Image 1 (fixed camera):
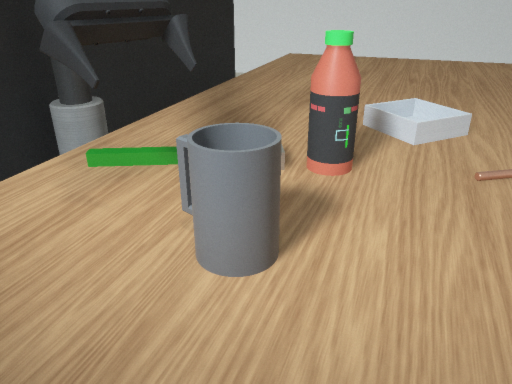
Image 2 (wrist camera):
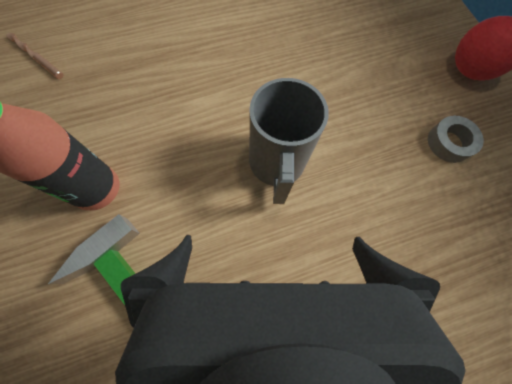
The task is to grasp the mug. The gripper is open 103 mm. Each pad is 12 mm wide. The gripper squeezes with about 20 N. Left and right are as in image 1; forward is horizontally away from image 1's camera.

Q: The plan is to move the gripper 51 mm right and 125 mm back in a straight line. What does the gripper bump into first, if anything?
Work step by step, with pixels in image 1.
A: Path of the gripper's tip: [150, 75] to [186, 112]
Height above the table: 128 mm to 128 mm
Nothing is in the way.
Answer: Nothing
